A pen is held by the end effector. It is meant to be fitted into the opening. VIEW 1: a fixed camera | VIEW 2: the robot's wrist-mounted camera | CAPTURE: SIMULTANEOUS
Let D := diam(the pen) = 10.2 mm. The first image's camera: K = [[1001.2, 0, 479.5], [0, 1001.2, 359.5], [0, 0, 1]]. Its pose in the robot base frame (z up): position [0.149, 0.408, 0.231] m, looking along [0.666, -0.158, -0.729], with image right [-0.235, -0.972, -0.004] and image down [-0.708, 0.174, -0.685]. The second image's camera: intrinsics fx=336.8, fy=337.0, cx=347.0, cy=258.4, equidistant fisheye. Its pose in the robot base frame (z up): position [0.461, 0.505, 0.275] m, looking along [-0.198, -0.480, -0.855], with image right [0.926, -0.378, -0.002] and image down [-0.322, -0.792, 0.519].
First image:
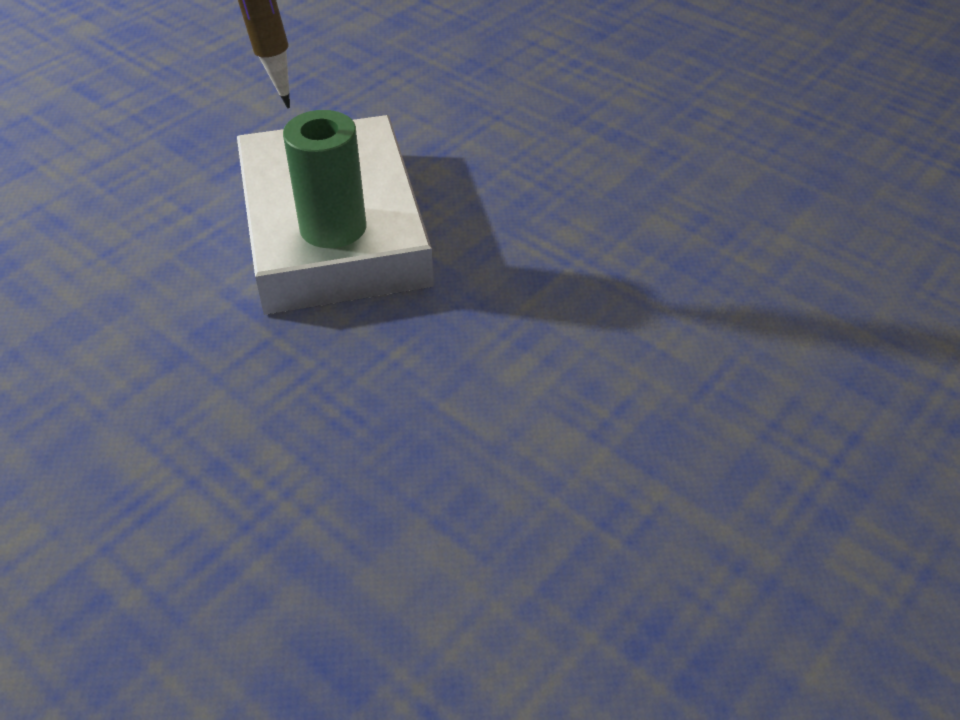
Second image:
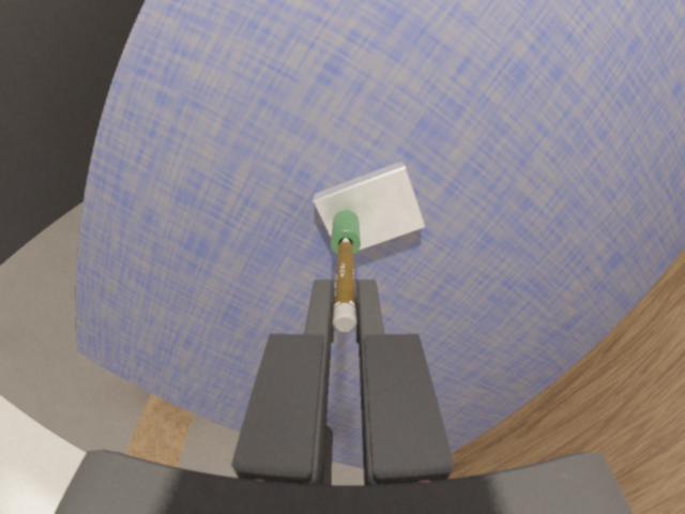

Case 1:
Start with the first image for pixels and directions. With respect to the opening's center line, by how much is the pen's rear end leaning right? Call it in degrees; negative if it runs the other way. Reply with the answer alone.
-6

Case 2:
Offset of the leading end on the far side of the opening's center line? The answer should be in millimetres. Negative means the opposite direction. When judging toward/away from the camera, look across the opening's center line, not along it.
3.2

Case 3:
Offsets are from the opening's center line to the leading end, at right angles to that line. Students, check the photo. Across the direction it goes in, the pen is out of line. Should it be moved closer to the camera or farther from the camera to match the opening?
Closer

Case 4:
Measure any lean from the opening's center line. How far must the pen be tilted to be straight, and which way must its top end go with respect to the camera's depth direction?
2 degrees, top end toward the camera

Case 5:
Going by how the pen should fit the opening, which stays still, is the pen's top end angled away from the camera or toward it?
The top end is angled 2 degrees away from the camera.

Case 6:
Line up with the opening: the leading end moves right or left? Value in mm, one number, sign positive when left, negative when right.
-8.2

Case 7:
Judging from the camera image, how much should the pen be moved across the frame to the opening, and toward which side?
8.2 mm toward the right
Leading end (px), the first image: (288,107)
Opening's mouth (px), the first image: (319,129)
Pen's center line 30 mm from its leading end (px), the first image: (261,14)
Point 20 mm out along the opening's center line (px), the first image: (311,70)
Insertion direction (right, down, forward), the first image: [0.00, 0.68, 0.73]
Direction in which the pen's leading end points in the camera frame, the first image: [0.12, 0.69, 0.71]
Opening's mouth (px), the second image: (345,244)
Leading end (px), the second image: (345,237)
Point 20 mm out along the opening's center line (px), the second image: (345,258)
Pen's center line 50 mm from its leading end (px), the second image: (345,269)
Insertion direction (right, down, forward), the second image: [0.00, -0.52, 0.85]
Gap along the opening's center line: 6.8 mm
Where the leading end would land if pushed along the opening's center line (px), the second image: (345,233)
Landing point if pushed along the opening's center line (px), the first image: (291,126)
